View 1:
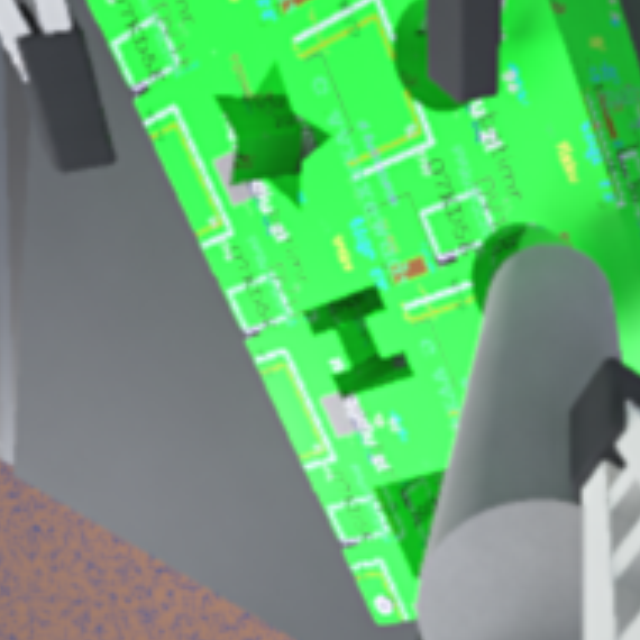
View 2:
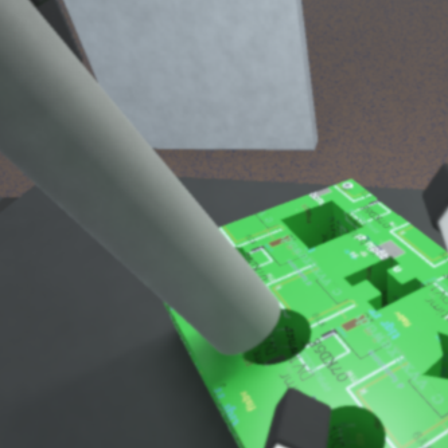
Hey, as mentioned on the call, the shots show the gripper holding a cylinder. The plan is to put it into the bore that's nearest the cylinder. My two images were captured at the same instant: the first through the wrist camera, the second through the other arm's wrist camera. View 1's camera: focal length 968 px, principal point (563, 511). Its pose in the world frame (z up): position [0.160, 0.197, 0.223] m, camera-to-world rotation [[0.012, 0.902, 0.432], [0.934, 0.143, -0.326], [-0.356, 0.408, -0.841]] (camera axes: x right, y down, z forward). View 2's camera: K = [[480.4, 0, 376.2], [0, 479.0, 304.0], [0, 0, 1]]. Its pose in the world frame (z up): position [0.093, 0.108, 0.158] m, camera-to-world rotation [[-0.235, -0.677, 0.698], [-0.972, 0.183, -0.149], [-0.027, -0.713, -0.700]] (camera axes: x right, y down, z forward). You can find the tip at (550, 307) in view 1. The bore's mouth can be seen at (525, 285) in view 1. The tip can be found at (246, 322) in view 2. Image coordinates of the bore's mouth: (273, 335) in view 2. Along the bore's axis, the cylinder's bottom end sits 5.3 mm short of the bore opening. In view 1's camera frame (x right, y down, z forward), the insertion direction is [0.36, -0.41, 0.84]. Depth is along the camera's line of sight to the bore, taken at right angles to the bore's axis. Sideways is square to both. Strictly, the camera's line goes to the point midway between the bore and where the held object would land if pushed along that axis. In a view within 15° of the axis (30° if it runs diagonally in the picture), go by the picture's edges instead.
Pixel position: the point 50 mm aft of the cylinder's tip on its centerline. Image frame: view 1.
(547, 398)

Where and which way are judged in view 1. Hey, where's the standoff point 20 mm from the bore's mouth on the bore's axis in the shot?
(483, 308)

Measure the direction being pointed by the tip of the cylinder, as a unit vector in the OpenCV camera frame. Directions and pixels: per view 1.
[0.00, -0.46, 0.89]

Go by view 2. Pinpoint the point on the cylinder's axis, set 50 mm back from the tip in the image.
(132, 203)

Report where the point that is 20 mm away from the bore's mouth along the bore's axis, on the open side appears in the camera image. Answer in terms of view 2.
(261, 290)

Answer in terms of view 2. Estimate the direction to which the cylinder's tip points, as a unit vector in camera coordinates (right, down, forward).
[0.38, 0.62, 0.68]

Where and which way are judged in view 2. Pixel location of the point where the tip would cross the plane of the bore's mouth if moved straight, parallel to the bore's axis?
(250, 333)

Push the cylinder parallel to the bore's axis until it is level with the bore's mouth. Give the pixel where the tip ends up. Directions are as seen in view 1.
(559, 300)

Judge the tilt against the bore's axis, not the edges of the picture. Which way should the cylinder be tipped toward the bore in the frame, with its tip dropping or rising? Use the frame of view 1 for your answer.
dropping

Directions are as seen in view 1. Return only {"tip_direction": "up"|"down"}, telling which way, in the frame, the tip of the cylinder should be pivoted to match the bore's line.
{"tip_direction": "down"}

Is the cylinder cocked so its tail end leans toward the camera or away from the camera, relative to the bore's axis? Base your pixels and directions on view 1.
toward

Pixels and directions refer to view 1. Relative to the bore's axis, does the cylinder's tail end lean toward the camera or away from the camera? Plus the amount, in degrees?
toward, 17 degrees

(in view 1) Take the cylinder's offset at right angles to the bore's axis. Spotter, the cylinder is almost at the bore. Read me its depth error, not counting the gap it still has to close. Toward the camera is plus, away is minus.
+5.0 mm

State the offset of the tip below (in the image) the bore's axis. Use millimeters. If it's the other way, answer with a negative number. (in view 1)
+6.1

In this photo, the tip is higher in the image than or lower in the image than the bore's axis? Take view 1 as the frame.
lower

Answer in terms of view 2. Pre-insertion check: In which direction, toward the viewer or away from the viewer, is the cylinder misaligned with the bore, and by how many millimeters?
Away from the viewer, 3.6 mm

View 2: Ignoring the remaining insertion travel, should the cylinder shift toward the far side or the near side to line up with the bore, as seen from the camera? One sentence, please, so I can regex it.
It should shift toward the near side.

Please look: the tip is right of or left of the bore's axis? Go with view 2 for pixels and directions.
left

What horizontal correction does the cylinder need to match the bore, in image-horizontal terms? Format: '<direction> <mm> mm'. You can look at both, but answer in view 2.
right 7.0 mm
